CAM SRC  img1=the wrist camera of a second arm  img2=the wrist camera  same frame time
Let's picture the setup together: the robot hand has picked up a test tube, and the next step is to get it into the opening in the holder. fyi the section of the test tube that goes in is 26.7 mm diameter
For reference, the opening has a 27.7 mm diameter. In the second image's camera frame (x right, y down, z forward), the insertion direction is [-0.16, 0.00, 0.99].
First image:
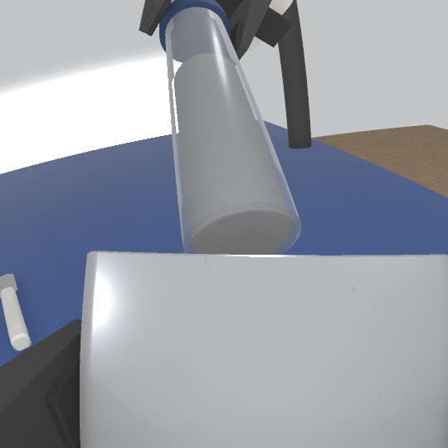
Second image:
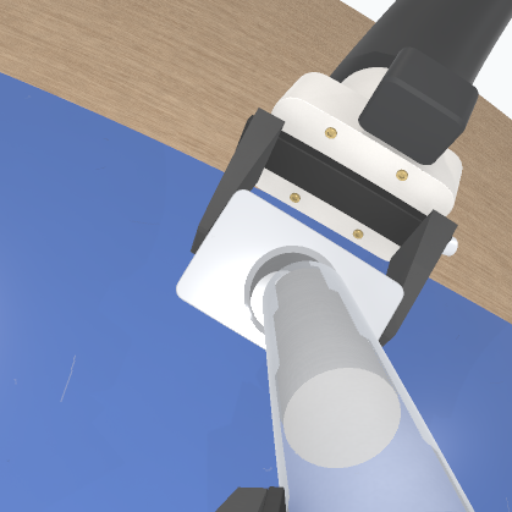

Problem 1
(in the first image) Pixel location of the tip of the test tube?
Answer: (244, 244)
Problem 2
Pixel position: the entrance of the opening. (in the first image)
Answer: (263, 273)
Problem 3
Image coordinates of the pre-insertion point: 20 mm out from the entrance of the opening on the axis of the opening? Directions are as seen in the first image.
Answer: (263, 186)
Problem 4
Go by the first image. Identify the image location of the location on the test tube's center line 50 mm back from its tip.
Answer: (212, 109)
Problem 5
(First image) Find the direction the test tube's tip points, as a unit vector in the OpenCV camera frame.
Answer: [0.17, 0.80, -0.57]
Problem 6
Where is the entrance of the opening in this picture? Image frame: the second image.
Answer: (293, 294)
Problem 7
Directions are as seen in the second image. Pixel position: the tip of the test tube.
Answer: (305, 302)
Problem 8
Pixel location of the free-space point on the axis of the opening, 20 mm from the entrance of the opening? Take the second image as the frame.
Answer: (298, 289)
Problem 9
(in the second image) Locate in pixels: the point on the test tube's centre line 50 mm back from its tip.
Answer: (329, 378)
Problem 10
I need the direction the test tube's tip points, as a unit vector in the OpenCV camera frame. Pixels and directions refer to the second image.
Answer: [-0.16, -0.38, 0.91]
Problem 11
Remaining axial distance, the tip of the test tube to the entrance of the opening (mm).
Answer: 6.5 mm
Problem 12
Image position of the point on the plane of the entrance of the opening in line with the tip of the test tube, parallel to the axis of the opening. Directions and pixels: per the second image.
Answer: (303, 303)
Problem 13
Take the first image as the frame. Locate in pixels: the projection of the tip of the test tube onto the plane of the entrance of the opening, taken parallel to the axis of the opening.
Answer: (243, 273)
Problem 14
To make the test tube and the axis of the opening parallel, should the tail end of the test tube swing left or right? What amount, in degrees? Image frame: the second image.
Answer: left, 1 deg
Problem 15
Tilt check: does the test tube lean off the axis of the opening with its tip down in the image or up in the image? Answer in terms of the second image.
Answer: up
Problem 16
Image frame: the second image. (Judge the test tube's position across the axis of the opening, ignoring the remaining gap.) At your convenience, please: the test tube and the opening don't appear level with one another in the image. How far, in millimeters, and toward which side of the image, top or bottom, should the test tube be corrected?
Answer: Toward the top, 2.7 mm
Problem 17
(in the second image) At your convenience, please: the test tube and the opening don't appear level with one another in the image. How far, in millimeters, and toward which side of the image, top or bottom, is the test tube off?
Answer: Toward the bottom, 2.7 mm
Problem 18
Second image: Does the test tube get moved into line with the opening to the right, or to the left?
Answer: left
